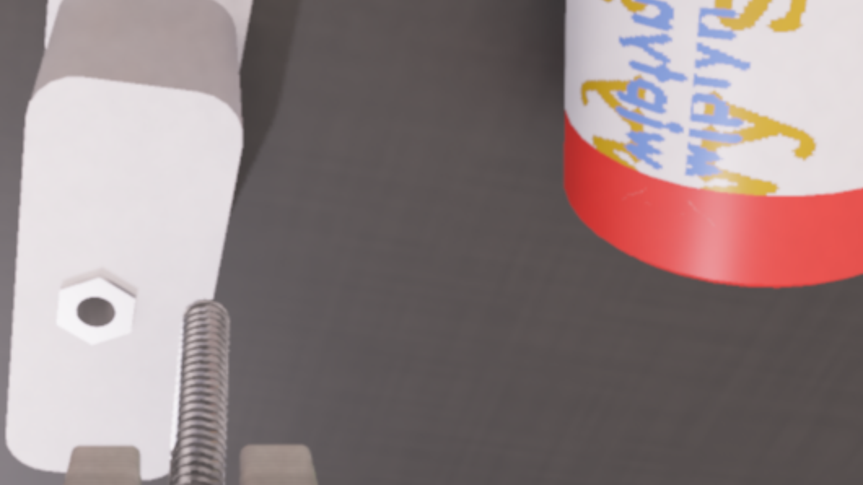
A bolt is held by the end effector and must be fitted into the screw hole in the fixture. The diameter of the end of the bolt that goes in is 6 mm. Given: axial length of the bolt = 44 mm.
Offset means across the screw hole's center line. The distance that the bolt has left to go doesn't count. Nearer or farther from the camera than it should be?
nearer
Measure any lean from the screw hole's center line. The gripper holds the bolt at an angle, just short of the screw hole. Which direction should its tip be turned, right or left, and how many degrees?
Left, 2 degrees
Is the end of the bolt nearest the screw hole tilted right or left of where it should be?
right
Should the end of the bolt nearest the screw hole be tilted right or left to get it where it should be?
left
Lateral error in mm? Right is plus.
16 mm
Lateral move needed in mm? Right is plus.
-16 mm
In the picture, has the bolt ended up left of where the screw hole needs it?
No
